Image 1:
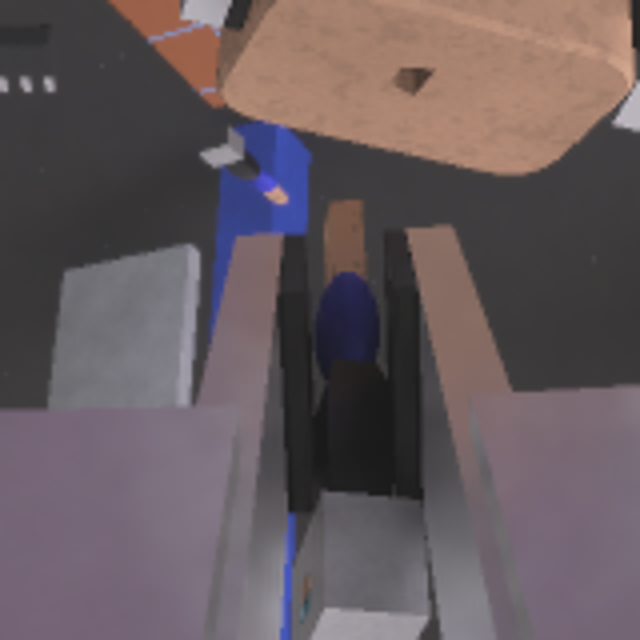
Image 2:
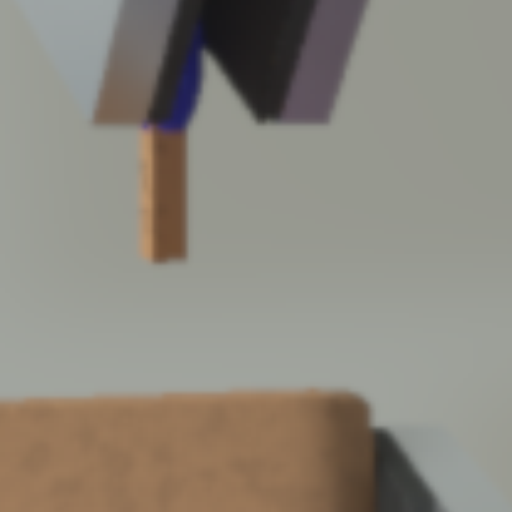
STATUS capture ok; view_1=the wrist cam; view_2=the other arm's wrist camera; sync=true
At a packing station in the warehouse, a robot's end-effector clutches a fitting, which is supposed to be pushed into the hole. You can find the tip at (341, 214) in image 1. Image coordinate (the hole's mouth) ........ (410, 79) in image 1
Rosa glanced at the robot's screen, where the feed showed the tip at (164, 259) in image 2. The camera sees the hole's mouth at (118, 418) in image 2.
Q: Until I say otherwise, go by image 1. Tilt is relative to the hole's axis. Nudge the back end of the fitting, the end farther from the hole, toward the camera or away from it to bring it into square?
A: Away from it
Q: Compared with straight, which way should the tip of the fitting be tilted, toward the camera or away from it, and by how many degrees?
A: Toward the camera, 19°
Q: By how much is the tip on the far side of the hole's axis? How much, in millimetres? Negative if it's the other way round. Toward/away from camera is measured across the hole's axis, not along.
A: +5
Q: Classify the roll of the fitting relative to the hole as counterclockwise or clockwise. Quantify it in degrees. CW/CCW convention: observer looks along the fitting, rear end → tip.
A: Can't tell exactly from this view: probably between 1 degree counterclockwise and 37 degrees counterclockwise. A closer look or another angle would help.
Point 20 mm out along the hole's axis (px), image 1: (404, 266)
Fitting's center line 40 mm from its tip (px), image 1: (355, 573)
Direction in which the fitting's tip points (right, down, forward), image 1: [0.04, -0.68, 0.73]
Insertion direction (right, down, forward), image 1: [0.09, -0.88, 0.47]
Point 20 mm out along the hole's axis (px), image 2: (107, 143)
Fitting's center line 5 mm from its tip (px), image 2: (164, 192)
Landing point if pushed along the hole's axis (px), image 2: (172, 428)
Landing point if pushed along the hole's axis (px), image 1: (347, 101)
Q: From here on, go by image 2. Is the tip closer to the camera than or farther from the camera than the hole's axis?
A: Farther
